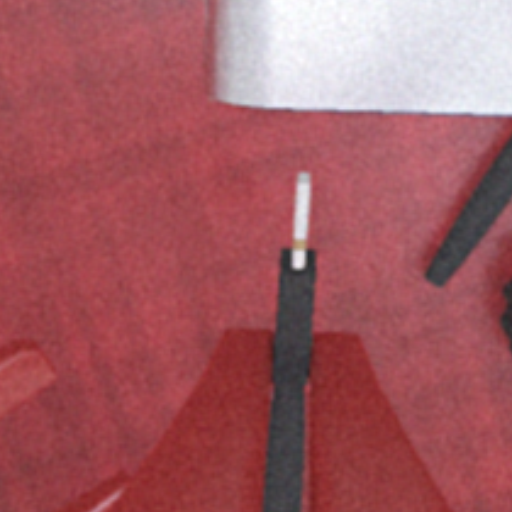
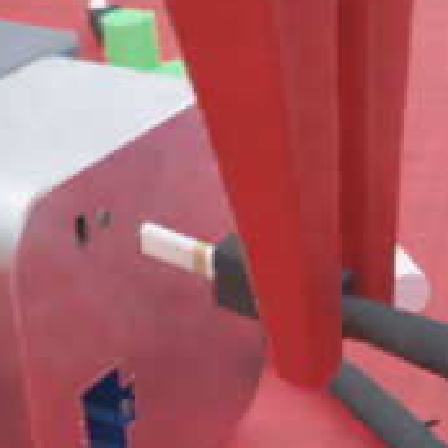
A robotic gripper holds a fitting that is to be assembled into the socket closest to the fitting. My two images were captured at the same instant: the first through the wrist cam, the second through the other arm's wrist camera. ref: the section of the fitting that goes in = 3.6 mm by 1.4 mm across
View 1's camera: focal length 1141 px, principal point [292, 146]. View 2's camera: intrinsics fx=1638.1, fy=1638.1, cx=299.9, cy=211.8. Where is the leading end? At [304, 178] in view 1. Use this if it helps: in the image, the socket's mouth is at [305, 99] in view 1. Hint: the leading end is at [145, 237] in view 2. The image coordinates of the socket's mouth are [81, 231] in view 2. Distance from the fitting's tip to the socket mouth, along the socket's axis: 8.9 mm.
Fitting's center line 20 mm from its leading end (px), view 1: [293, 334]
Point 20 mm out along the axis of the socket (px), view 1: [298, 268]
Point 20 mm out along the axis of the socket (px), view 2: [232, 269]
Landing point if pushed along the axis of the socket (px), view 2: [80, 221]
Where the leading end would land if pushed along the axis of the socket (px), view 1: [307, 101]
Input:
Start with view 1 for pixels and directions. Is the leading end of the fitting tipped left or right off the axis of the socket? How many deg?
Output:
1° right
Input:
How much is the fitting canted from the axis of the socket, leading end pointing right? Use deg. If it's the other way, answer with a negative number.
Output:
1
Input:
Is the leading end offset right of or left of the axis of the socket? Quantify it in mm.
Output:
0.2 mm right
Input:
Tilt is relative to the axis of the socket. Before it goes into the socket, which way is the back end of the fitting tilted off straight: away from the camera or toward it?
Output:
The back end is tilted 6° away from the camera.
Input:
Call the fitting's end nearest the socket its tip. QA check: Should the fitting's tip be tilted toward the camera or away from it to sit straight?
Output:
The tip should be tilted 6° away from the camera.
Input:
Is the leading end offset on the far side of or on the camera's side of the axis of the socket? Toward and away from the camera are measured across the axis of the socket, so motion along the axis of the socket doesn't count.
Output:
Camera's side
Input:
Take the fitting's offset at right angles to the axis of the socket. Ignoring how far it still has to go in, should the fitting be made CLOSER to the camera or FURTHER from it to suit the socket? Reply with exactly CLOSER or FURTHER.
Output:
FURTHER
